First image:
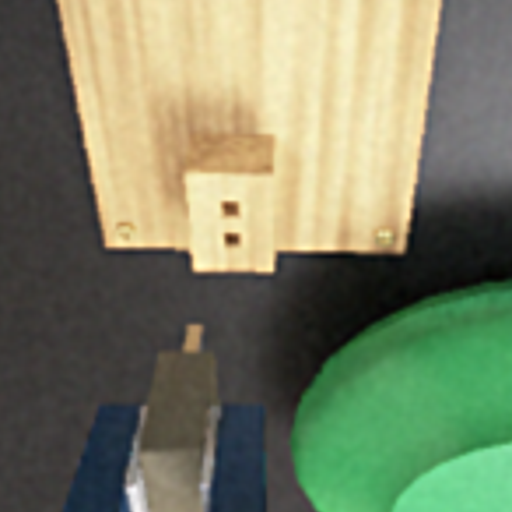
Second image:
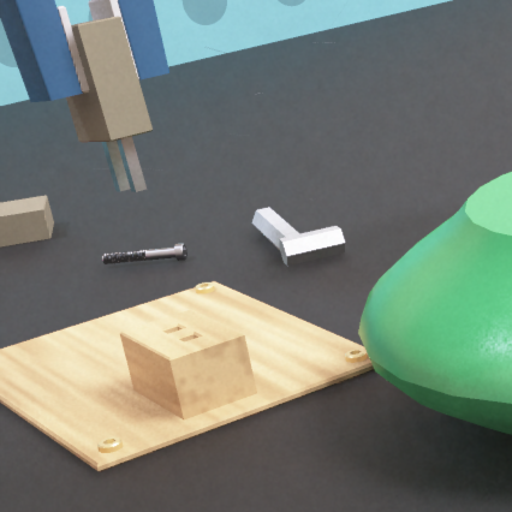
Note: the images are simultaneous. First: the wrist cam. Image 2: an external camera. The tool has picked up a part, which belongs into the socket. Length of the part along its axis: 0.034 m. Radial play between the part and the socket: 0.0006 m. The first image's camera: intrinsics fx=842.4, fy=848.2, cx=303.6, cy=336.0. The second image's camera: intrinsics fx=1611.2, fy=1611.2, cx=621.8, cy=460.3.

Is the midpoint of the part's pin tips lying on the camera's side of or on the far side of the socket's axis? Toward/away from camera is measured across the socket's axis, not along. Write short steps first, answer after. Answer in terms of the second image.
The second image: tip at [131, 190], socket at [180, 332]
The first image: tip at [197, 348], socket at [231, 225]
Let g be the gap along the axis, d the offset away from the second image's camera, and s the offset to the right in the second image
s ≈ -3.2 mm
In the second image it looks 30.4 mm out along the axis: 0.95 g + 0.32 d = 30.4
In the first image it looks 22.3 mm out along the axis: 0.63 g - 0.75 d + 0.19 s = 22.3
Solving: g = 33.0 mm, d = -2.9 mm
Answer: camera's side

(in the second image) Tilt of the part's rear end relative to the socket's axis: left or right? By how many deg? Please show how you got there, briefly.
Tip at [131, 190]
30 mm back along its center line: [88, 42]
If it were straight, that would be at [96, 42]
The difference has a component of 7.6 px left
At about 5.23 px/mm, that's 7.6 / 5.23 = 1.5 mm
Its rear end leans asin(1.5 / 30) = 3° that way, so its tip points right
Answer: left, 3°

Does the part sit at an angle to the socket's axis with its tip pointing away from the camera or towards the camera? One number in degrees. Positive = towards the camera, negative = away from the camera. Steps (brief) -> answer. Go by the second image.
If it were straight, the part would be seen about 76° from end-on
It's seen about 84° from end-on
Its rear end leans 84 - 76 = 8° away from the camera, so its tip points towards the camera
Answer: 8

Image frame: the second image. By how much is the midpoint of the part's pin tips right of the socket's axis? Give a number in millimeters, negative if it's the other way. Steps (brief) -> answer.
Tip at [131, 190], socket at [180, 332]
Gap along the axis ≈ 33.0 mm
Pushed straight in, it lands at [166, 339]
Its miss has a component of 15.2 px left
Scale that way ≈ 4.8 px/mm
Offset = 15.2 / 4.8 = 3.2 mm
Answer: -3.2
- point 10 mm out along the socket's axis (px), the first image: [227, 257]
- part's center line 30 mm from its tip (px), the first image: [178, 473]
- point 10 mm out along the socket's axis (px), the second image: [170, 288]
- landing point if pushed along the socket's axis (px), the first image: [212, 230]
